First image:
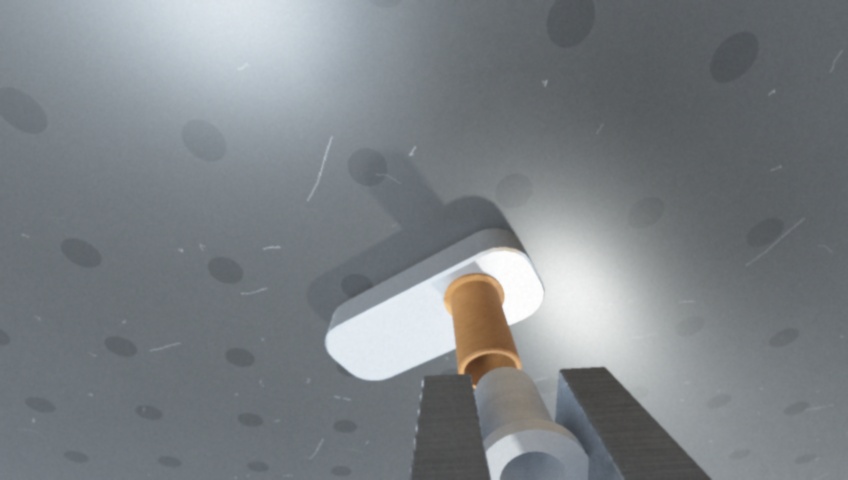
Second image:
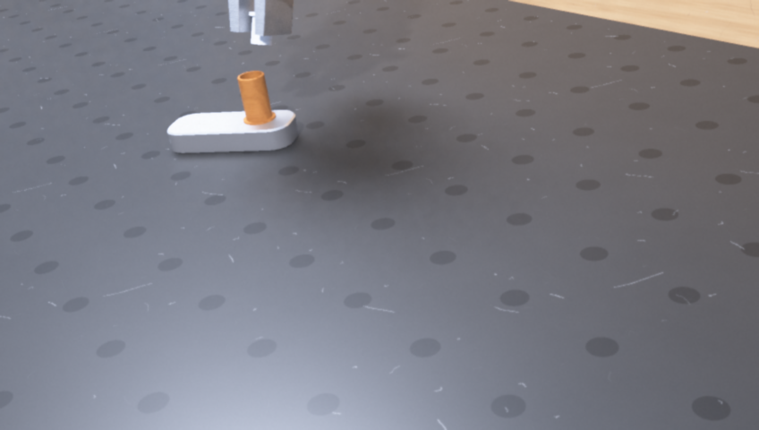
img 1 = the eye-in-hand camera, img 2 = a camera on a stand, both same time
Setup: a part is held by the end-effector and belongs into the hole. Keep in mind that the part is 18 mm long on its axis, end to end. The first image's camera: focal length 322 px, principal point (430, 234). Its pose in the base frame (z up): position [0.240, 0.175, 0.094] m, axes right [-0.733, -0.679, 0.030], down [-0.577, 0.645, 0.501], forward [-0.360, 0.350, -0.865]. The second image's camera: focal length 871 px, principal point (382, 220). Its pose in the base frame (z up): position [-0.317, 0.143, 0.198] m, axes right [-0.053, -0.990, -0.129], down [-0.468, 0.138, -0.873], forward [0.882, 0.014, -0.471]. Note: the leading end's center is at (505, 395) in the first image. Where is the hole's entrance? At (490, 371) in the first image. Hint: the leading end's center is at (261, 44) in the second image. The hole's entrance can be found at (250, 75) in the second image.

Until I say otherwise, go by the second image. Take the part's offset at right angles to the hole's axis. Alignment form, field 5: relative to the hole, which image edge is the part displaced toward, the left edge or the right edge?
Right edge

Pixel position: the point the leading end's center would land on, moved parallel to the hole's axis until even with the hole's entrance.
(266, 68)

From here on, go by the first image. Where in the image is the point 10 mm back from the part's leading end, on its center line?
(519, 436)

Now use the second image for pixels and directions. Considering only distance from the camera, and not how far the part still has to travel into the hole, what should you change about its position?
Move it closer to the camera

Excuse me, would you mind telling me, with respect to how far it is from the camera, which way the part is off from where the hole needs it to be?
Too far from the camera

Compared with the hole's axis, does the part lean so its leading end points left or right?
left

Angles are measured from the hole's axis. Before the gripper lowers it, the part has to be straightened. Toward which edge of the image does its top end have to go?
Left

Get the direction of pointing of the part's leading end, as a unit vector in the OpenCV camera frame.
[-0.09, 0.97, 0.21]

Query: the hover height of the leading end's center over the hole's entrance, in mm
15

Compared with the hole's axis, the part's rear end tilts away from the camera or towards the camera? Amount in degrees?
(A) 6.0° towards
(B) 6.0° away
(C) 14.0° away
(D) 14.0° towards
C

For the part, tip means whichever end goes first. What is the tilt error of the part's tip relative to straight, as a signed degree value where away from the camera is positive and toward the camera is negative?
-14.0°

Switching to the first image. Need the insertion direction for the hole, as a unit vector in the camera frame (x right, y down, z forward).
[-0.03, -0.50, 0.86]

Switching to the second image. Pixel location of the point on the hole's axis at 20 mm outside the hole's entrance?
(243, 42)

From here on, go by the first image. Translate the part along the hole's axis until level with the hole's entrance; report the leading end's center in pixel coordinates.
(490, 335)

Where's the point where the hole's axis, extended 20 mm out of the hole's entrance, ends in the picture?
(509, 459)
